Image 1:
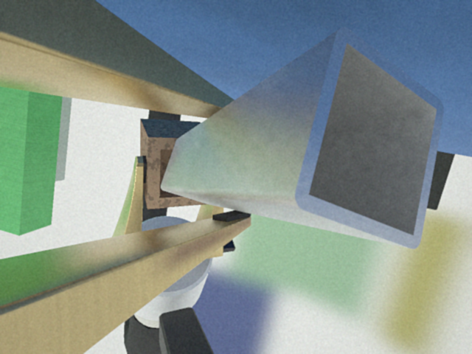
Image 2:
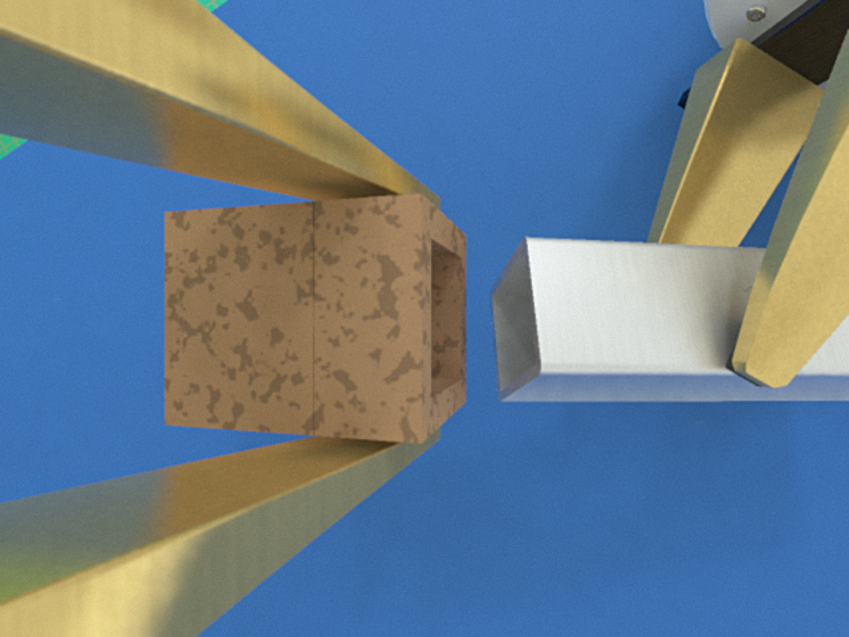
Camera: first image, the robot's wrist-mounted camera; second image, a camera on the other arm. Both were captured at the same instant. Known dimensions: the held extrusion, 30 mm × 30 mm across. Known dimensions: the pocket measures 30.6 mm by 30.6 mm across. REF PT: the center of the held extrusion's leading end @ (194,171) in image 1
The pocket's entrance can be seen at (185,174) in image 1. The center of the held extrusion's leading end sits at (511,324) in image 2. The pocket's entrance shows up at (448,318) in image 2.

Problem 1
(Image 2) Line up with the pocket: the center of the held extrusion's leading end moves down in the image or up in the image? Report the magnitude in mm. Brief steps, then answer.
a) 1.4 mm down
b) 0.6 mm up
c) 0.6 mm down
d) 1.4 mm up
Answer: Leading end at (511,324), pocket at (448,318)
Gap along the axis ≈ 13.1 mm
Pushed straight in, it lands at (454,324)
Its miss has a component of 6.1 px down in the image
Scale that way ≈ 4.39 px/mm
Offset = 6.1 / 4.39 = 1.4 mm
Final answer: d
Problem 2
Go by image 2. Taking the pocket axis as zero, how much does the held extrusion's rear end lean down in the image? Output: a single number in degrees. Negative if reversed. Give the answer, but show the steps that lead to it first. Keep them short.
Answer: Leading end at (511,324)
50 mm back along its center line: (711,328)
If it were straight, that would be at (764,325)
The difference has a component of 4.4 px down in the image
At about 4.54 px/mm, that's 4.4 / 4.54 = 1.0 mm
Its rear end leans asin(1.0 / 50) = 1° that way, so its leading end points up in the image
Final answer: 1
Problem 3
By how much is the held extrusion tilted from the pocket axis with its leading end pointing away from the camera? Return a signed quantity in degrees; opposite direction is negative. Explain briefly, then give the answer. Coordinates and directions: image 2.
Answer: If it were straight, the held extrusion would be seen about 85° from end-on
It's seen about 108° from end-on
Its rear end leans 108 - 85 = 23° farther from the camera, so its leading end points closer to the camera
Final answer: -23
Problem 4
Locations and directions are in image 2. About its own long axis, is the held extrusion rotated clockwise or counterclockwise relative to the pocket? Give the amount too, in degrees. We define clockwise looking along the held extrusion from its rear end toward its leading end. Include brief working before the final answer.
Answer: Across its leading end, its midline runs from (505,265) to (517,390)
Matched to the pocket, that would run from (512,258) to (509,390)
So it's rolled about 21° clockwise
Final answer: Clockwise, 21°
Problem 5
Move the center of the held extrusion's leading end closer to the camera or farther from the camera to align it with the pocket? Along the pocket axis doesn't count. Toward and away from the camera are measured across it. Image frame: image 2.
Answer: Closer
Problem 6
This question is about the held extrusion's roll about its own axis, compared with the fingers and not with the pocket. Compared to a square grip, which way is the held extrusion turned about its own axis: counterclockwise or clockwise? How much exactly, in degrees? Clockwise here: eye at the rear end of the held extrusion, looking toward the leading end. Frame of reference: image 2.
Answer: Clockwise, 21°
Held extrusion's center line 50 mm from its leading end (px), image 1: (230,166)
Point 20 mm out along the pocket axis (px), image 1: (194,187)
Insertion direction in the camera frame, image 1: [-0.38, -0.37, 0.85]
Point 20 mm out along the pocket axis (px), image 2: (541,318)
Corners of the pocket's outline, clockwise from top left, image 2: (431,238), (461,257), (461,379), (431,398)
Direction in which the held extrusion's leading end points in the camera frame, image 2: [-0.99, -0.02, -0.13]
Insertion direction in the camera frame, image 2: [-0.96, 0.00, 0.26]
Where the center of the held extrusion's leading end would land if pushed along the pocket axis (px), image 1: (188,164)
